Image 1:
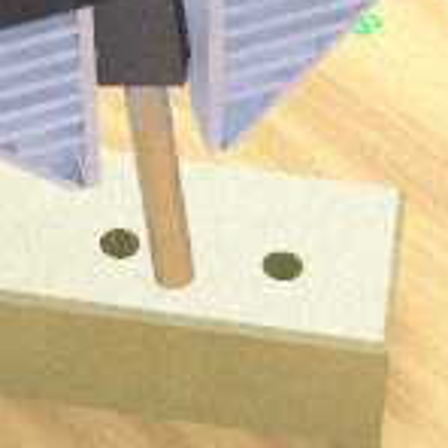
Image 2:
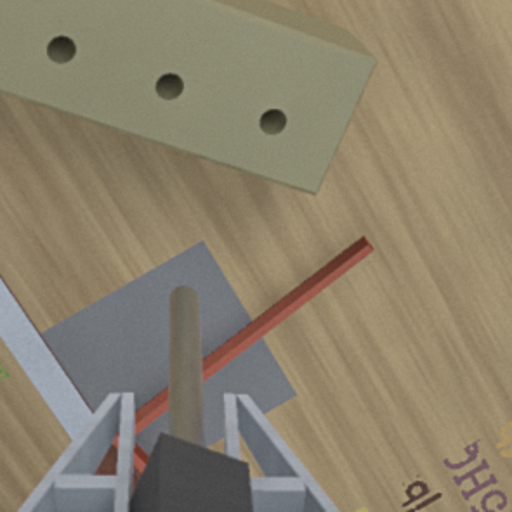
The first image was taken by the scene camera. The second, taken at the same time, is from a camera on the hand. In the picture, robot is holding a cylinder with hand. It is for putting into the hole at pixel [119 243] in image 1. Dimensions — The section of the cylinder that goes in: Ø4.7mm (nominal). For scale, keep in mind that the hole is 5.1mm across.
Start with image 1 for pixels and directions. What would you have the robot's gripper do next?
Swing the cylinder's tail end 8° right and 3° away from the camera, pivoting on its leading end. Move the cylinder 6.6 mm left and 25.7 mm away from the camera. Then guide it straight in.
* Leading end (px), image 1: (174, 273)
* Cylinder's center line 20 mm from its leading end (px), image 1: (155, 150)
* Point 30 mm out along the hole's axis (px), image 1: (127, 60)
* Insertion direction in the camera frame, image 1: [-0.02, 0.83, 0.55]
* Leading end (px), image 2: (184, 298)
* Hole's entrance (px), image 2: (169, 86)
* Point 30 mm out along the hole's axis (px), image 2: (200, 167)
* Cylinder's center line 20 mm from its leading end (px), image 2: (186, 390)
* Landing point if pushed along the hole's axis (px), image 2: (164, 225)
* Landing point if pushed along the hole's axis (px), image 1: (167, 407)
